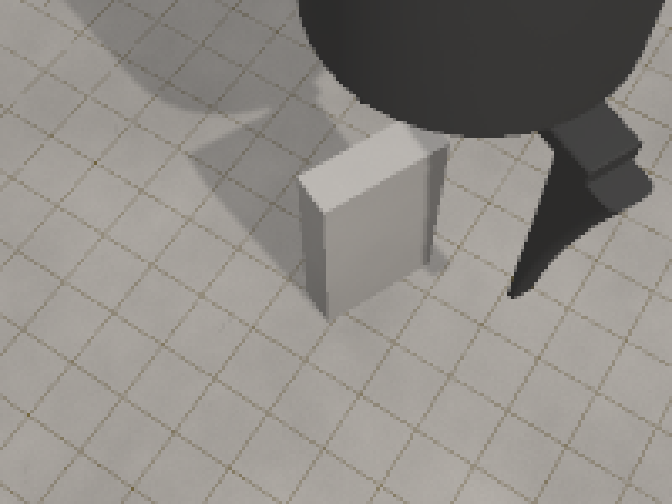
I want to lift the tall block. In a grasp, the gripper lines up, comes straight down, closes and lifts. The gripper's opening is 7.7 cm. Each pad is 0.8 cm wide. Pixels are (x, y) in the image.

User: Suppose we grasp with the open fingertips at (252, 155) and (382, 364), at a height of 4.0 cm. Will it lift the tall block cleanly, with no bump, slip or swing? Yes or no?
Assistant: Yes
